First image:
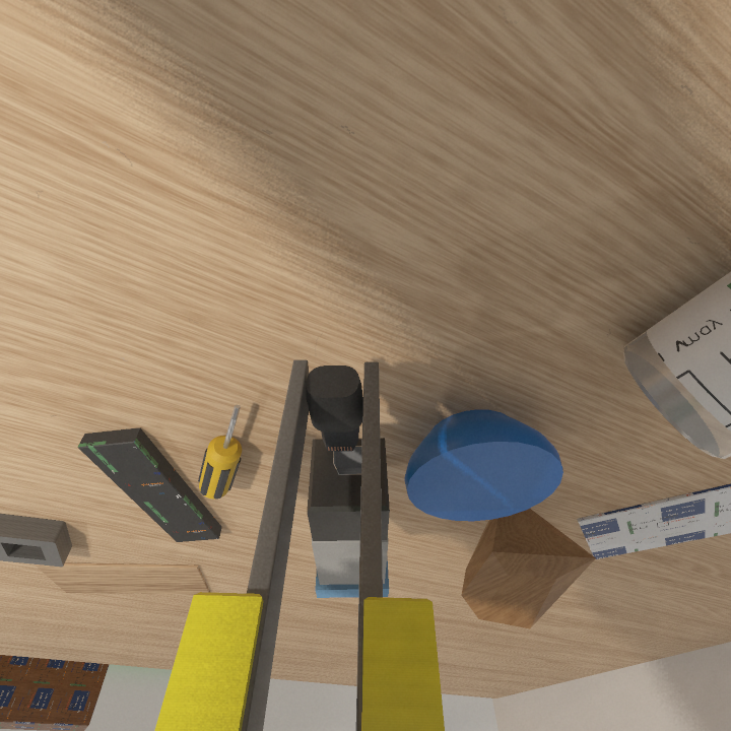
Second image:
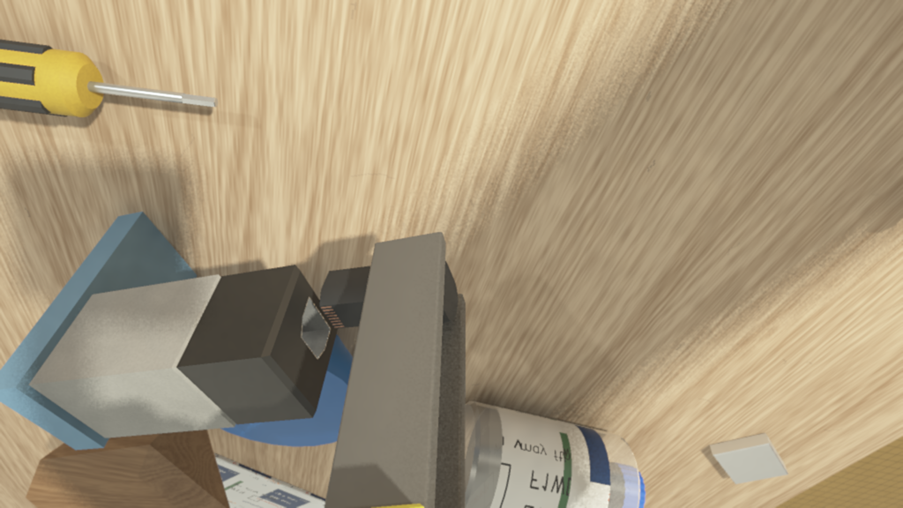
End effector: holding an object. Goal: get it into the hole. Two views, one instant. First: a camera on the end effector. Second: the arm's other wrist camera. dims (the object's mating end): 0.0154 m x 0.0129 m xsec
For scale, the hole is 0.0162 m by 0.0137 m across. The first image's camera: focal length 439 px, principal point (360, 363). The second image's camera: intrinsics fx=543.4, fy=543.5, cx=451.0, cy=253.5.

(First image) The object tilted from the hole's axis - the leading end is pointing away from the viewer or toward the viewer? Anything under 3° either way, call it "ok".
away

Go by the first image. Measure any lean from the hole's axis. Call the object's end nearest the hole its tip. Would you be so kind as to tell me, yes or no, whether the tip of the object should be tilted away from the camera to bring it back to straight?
No

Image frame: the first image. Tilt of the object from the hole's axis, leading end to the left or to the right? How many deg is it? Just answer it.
2.5° right

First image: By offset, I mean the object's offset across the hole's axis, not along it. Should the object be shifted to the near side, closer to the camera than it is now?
Yes
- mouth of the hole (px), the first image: (352, 459)
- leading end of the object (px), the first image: (341, 438)
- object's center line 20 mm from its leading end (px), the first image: (337, 411)
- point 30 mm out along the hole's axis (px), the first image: (351, 415)
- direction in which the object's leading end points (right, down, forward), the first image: [0.05, 0.65, 0.75]
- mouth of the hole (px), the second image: (314, 330)
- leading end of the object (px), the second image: (332, 302)
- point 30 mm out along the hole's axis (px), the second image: (403, 319)
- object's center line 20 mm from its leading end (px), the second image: (389, 296)
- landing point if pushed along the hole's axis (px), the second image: (313, 304)
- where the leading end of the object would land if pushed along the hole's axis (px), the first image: (341, 447)

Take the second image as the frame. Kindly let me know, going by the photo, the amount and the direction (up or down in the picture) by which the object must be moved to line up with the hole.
Down, 8.2 mm

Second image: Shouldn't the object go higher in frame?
No
